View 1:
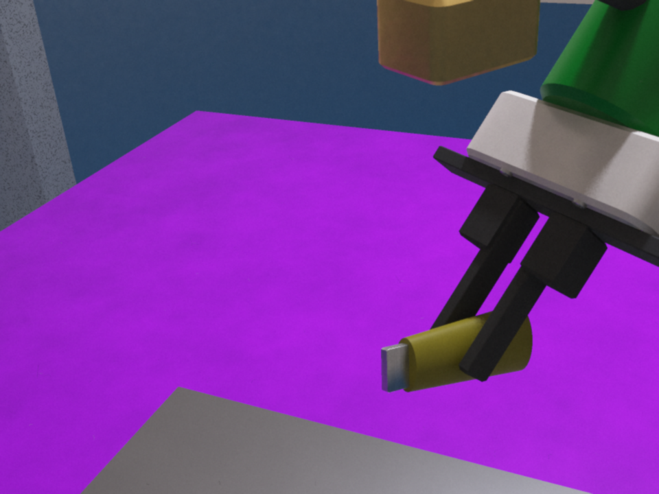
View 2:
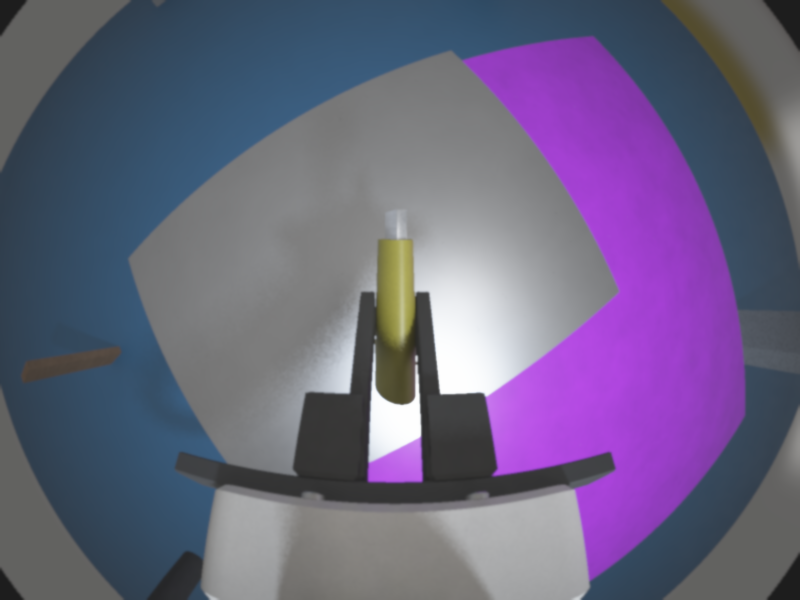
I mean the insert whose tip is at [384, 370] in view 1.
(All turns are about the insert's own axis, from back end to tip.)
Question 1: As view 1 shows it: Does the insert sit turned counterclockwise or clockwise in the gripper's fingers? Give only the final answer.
Counterclockwise
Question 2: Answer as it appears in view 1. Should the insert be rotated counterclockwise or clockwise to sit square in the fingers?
Clockwise
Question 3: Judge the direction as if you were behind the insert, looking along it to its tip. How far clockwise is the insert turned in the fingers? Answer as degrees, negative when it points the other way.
16
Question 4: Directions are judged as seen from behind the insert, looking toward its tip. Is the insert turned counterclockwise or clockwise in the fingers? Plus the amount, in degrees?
Clockwise, 16°
